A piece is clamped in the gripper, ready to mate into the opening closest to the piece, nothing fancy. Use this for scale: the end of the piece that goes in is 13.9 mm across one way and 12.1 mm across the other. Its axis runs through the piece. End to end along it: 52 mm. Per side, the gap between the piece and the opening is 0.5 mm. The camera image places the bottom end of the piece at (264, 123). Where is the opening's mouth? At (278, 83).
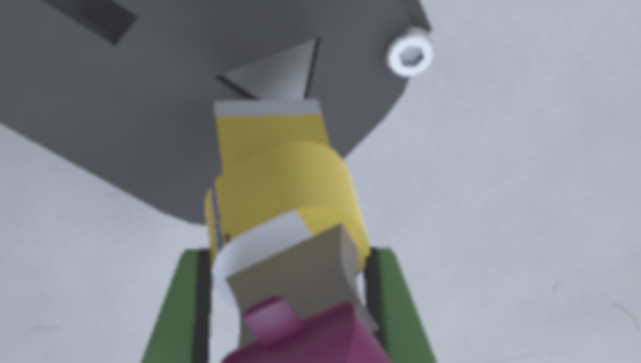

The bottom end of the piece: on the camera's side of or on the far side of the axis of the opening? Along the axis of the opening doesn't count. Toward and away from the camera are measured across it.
far side

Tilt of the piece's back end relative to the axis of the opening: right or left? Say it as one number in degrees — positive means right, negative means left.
0

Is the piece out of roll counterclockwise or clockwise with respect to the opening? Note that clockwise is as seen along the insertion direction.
clockwise

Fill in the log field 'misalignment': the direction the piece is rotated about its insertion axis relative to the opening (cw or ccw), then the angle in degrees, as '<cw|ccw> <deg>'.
cw 22

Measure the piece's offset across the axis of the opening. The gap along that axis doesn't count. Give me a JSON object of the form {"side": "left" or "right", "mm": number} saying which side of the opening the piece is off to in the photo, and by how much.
{"side": "left", "mm": 2.9}

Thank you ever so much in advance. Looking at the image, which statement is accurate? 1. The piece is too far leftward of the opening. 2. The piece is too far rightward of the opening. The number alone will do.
1
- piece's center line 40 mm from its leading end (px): (303, 329)
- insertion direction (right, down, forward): [-0.13, -0.67, 0.73]
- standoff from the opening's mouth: 4.9 mm
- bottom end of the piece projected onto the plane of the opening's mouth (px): (260, 103)
